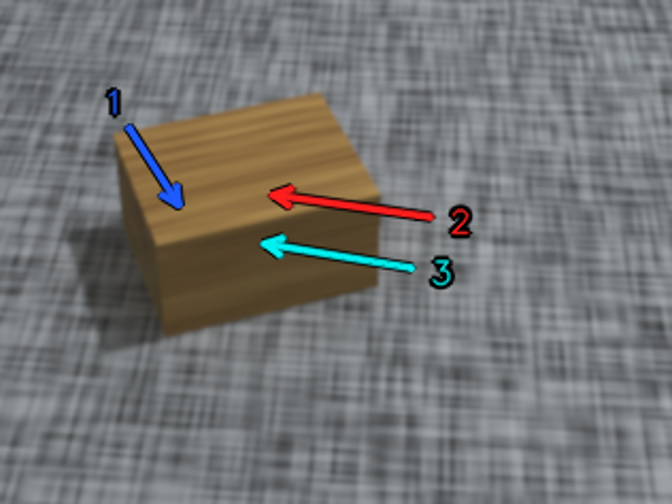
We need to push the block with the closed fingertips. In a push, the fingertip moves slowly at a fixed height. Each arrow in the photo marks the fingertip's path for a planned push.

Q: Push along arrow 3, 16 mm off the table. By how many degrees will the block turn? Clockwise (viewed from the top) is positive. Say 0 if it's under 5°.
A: 0
